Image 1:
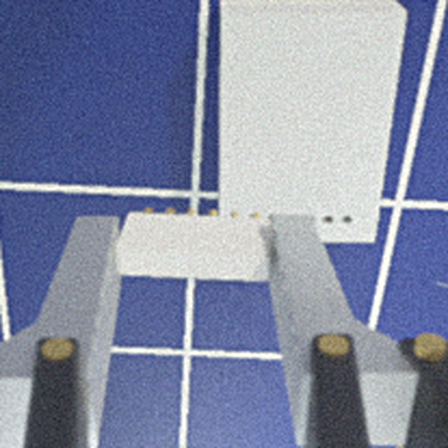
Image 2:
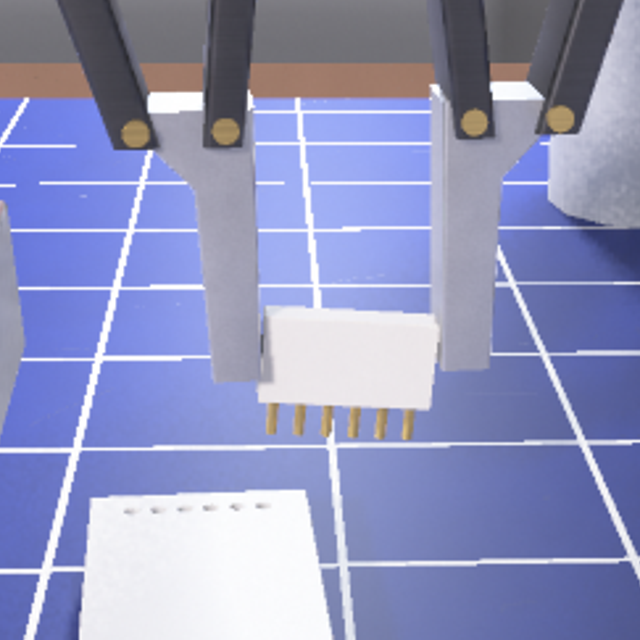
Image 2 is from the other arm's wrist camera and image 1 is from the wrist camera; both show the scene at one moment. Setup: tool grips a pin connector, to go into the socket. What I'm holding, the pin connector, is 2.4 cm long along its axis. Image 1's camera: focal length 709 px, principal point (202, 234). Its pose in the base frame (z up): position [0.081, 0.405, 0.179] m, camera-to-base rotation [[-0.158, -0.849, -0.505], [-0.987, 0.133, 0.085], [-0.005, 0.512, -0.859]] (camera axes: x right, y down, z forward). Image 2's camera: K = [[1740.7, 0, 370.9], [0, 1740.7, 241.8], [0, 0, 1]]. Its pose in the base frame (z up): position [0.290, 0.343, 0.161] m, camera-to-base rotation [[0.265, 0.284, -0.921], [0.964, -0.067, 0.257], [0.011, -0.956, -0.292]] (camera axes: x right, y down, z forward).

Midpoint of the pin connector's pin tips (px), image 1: (202, 213)
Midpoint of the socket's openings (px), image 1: (299, 220)
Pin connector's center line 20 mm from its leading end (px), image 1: (193, 256)
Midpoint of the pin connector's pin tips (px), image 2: (339, 435)
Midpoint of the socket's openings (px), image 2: (198, 508)
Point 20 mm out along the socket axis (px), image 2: (196, 412)
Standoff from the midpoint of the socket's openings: 20.1 mm
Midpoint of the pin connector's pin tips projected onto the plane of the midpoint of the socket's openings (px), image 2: (338, 533)
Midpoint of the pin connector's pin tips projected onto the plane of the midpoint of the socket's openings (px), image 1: (202, 175)
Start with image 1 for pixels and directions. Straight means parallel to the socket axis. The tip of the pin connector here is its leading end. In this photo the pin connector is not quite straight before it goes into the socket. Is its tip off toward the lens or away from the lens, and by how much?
Away from the lens, 3°
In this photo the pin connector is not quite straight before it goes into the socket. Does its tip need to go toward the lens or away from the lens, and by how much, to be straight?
Toward the lens, 3°
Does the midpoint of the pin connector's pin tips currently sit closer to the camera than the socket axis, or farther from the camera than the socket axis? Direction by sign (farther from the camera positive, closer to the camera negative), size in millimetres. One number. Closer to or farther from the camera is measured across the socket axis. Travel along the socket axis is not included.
-16.9
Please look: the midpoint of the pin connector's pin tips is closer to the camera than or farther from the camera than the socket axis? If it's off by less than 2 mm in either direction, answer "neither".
Closer
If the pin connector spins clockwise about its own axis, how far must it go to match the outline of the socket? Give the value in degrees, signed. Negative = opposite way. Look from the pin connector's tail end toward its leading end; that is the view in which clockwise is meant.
0
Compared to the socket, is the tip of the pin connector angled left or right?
Right.
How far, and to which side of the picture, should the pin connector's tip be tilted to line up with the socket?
5° to the left
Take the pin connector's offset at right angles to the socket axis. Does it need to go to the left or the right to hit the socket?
right
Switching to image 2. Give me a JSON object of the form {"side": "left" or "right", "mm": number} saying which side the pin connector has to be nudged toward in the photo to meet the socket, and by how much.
{"side": "left", "mm": 26.8}
